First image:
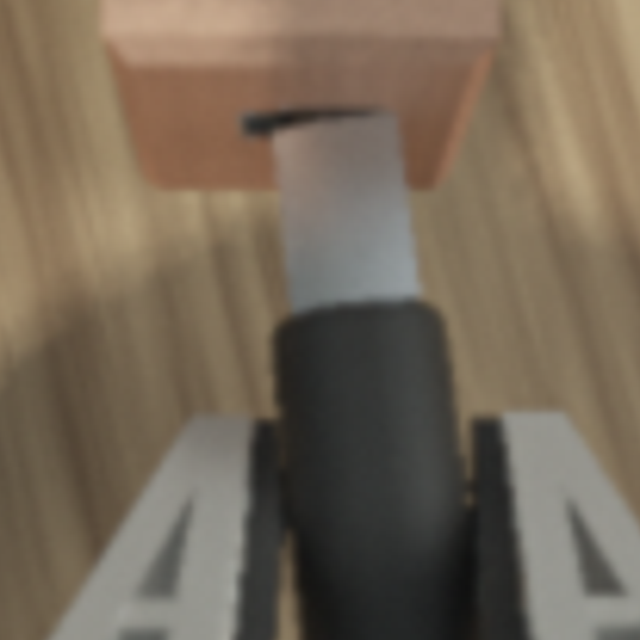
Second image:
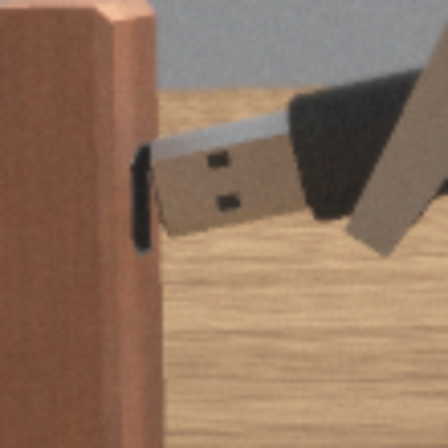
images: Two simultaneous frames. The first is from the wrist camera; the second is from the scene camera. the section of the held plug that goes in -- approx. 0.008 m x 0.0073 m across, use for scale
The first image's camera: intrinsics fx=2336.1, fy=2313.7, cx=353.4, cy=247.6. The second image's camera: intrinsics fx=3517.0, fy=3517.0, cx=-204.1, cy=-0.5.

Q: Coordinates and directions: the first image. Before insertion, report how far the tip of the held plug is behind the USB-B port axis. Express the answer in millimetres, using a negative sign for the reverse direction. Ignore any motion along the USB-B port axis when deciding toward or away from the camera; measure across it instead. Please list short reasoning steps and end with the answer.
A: The first image: tip at (335, 142), USB-B port at (309, 125)
The second image: tip at (158, 190), USB-B port at (140, 200)
Let g be the gap along the axis, d the offset away from the first image's camera, and s the offset to the right in the first image
s ≈ 1.6 mm
In the first image it looks 1.1 mm out along the axis: 0.98 g + 0.22 d = 1.1
In the second image it looks -0.8 mm across the axis (down is positive): 0.99 d - 0.1 s = -0.8
Solving: g = 1.3 mm, d = -0.6 mm
So: -0.6

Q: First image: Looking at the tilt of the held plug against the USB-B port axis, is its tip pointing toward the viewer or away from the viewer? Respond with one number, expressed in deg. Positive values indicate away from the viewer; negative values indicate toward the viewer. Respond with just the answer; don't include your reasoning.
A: +12

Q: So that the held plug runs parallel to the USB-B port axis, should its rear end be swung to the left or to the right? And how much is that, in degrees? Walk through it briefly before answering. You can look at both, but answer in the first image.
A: Tip at (335, 142)
20 mm back along its center line: (372, 460)
If it were straight, that would be at (337, 473)
The difference has a component of 34.1 px to the right
At about 17.34 px/mm, that's 34.1 / 17.34 = 2.0 mm
Its rear end leans asin(2.0 / 20) = 6° that way, so its tip points to the left
So: 6° left
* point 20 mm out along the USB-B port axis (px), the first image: (310, 453)
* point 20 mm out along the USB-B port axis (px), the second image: (385, 200)
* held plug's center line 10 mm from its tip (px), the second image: (277, 165)
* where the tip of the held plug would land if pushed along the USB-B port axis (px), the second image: (143, 191)
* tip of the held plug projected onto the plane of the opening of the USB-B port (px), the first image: (335, 122)
